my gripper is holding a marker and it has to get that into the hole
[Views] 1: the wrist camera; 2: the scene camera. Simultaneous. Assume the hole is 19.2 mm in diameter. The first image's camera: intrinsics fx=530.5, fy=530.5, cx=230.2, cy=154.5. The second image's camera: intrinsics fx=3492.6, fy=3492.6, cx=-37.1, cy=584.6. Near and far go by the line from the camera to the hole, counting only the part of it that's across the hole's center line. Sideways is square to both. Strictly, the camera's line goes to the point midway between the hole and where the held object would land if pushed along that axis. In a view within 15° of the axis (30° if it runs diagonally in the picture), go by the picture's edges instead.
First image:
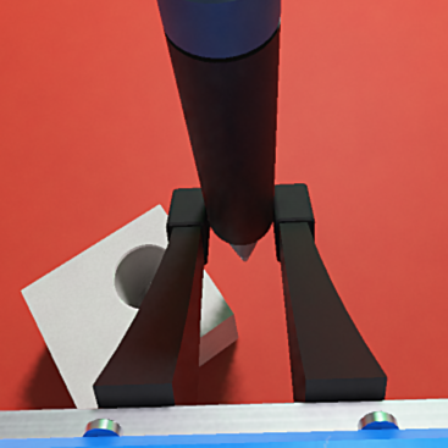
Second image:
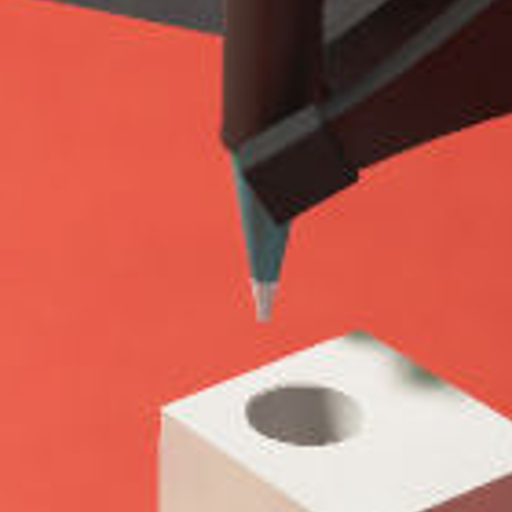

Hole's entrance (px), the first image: (145, 276)
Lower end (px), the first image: (245, 259)
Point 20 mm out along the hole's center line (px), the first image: (131, 254)
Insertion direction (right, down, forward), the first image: [0.05, 0.50, 0.87]
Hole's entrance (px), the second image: (307, 412)
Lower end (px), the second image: (263, 320)
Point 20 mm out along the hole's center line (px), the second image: (311, 304)
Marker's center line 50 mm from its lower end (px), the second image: (272, 48)
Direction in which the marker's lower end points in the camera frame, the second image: [0.02, 0.82, 0.57]
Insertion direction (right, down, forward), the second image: [0.02, 0.83, 0.56]
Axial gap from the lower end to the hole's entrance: 0.2 mm
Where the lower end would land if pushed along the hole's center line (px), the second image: (263, 320)
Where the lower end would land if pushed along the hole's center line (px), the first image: (245, 259)
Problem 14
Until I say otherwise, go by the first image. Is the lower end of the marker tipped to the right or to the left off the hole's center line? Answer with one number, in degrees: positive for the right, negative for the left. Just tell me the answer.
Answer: 0
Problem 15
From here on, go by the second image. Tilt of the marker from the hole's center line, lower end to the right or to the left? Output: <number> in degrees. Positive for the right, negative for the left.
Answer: 0
